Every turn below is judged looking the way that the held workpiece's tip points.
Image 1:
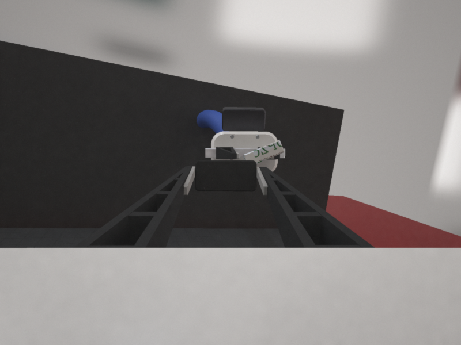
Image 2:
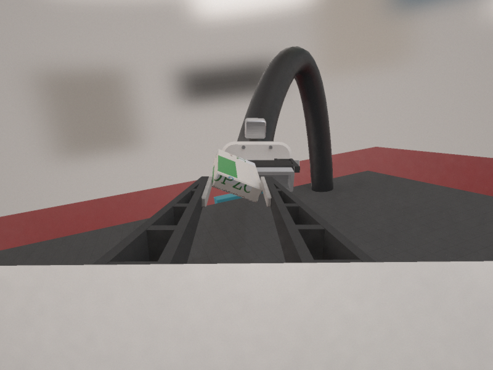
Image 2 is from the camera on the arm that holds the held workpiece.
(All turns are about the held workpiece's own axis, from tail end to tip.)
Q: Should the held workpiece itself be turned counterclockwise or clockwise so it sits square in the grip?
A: counterclockwise
